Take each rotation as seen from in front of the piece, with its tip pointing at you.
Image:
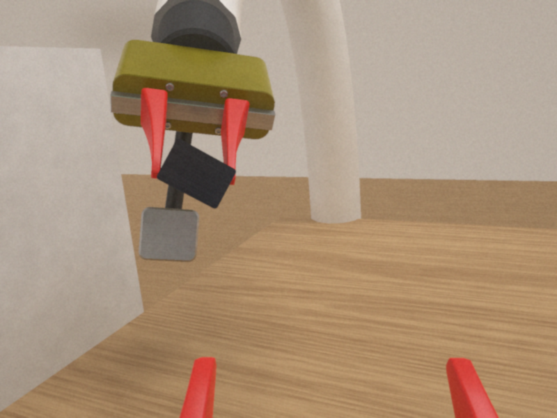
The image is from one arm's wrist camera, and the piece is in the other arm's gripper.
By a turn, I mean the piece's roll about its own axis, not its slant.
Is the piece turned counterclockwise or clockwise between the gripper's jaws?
Clockwise
